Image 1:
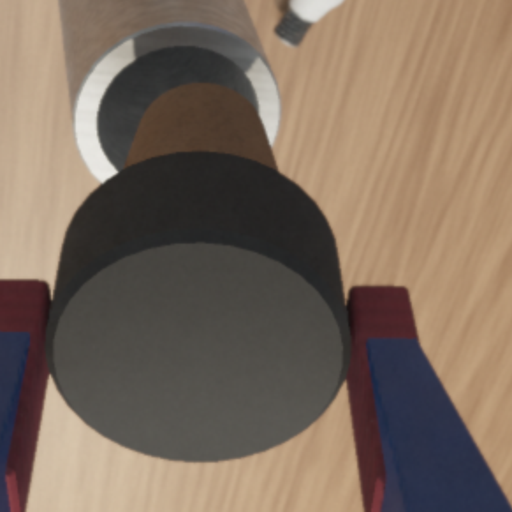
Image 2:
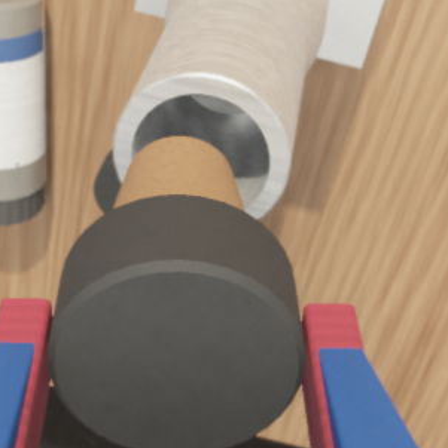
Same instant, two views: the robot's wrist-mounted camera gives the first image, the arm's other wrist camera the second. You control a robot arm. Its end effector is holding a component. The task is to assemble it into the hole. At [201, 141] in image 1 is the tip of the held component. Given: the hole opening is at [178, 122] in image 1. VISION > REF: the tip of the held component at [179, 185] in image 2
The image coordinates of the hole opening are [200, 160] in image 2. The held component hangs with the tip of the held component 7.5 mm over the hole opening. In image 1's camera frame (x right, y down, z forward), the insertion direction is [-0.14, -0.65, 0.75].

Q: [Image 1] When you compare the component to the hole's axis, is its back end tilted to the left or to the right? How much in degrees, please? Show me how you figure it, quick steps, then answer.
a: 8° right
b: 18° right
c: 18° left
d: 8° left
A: Tip at [201, 141]
30 mm back along its center line: [199, 270]
If it were straight, that would be at [238, 274]
The difference has a component of 36.5 px to the left
At about 8.42 px/mm, that's 36.5 / 8.42 = 4.3 mm
Its back end leans asin(4.3 / 30) = 8° that way, so its tip points to the right
=> d
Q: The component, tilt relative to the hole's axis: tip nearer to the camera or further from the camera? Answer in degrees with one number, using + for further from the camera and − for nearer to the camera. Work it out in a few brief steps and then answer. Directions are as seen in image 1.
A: If it were straight, the component would be seen about 33° from end-on
It's seen about 30° from end-on
Its back end leans 33 - 30 = 3° nearer to the camera, so its tip points further from the camera
=> 3
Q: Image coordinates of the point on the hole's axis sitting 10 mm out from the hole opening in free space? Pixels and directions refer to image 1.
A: [187, 159]
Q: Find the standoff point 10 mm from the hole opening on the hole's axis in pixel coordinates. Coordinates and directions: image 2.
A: [191, 188]
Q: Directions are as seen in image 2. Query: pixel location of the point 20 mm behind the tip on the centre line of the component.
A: [178, 254]
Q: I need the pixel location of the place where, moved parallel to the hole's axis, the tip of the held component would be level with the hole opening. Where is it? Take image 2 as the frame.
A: [186, 164]
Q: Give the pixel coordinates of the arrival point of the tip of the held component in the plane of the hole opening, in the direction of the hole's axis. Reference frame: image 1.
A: [194, 114]
